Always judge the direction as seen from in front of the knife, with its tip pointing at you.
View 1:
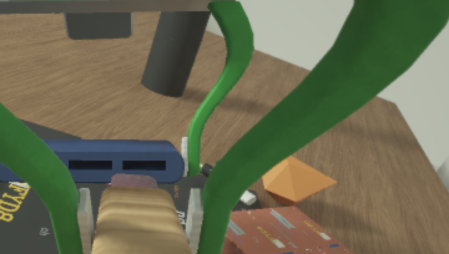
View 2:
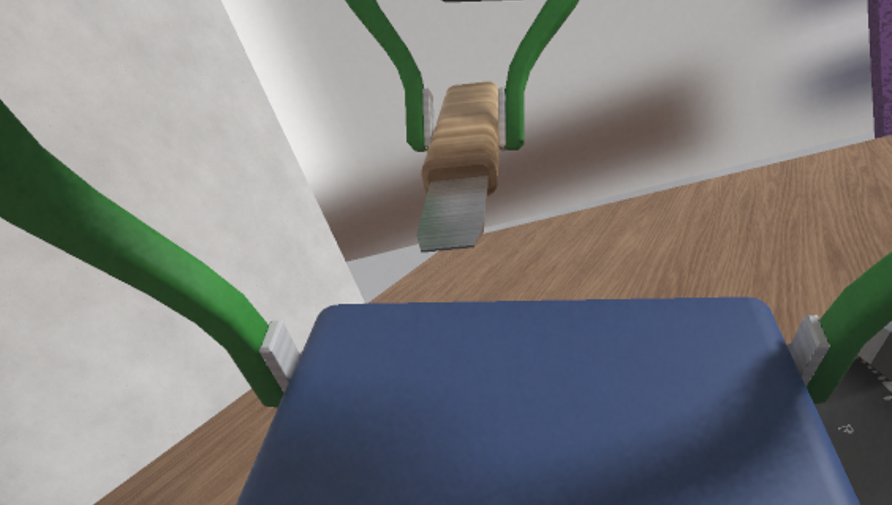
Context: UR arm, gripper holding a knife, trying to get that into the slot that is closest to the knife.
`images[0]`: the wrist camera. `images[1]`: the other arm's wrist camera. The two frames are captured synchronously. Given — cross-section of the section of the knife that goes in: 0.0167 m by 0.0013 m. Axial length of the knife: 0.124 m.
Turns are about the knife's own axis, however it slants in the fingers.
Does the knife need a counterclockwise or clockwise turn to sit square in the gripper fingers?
Clockwise
